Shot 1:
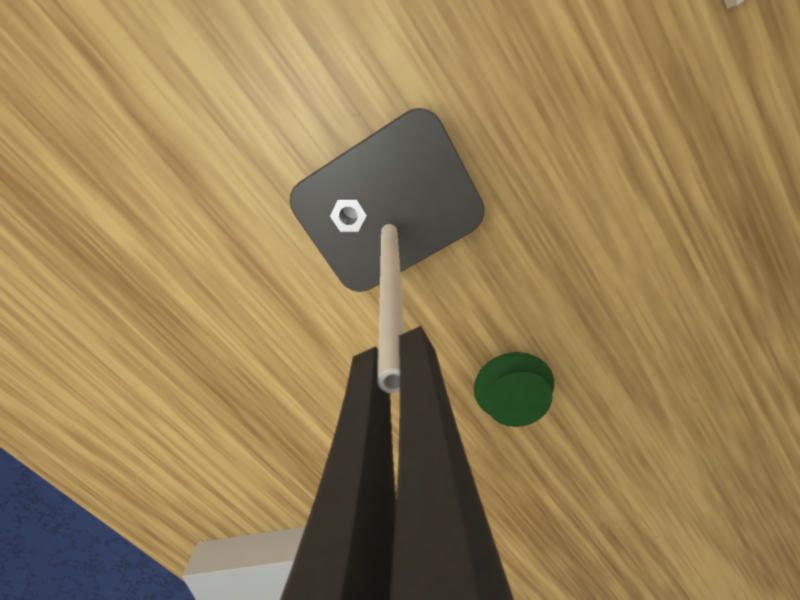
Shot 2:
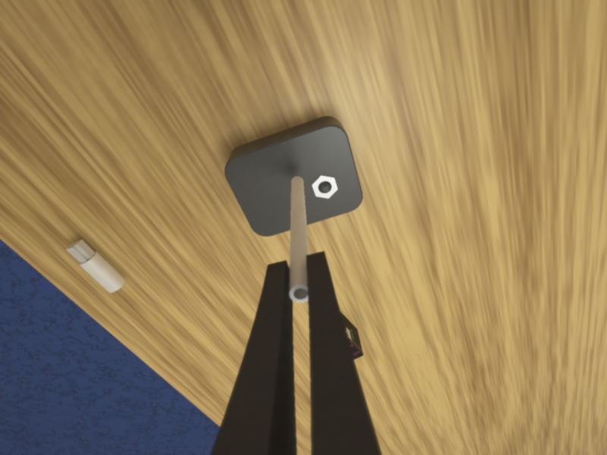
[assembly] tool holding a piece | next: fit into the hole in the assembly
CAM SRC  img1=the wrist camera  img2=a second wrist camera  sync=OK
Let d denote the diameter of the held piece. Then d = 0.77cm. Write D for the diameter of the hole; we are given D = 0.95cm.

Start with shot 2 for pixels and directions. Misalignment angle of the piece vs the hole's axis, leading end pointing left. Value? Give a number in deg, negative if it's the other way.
0
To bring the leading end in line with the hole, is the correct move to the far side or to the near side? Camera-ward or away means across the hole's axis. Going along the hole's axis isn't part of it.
Far side
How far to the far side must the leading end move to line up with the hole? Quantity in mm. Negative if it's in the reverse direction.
+12.7
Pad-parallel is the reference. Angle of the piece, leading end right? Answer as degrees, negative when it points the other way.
0
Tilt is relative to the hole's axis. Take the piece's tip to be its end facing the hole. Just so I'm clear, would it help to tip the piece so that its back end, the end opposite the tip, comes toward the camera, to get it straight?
No
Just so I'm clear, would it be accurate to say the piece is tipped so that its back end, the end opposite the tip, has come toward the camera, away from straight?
Yes
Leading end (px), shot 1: (389,231)
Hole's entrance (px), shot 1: (348,215)
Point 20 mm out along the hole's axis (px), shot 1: (342,225)
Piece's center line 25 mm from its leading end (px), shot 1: (389,251)
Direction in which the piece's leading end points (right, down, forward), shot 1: [-0.03, -0.47, 0.88]
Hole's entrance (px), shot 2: (324,187)
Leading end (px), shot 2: (297,181)
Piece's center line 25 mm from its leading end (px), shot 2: (297,196)
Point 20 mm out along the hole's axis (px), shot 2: (328,200)
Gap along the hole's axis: 11.6 mm
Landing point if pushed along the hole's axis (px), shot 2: (296,174)
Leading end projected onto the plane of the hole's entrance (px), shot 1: (390,226)
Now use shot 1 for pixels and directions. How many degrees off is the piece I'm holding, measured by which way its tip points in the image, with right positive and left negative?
-3°
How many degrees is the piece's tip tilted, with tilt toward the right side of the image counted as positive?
-3°
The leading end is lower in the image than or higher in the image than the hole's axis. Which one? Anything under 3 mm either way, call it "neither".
Lower
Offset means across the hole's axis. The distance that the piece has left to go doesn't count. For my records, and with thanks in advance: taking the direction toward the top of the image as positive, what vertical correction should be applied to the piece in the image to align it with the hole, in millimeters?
+5.2 mm
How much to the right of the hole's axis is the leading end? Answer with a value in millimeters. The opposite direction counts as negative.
+20.9
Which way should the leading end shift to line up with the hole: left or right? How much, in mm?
Left, 20.9 mm
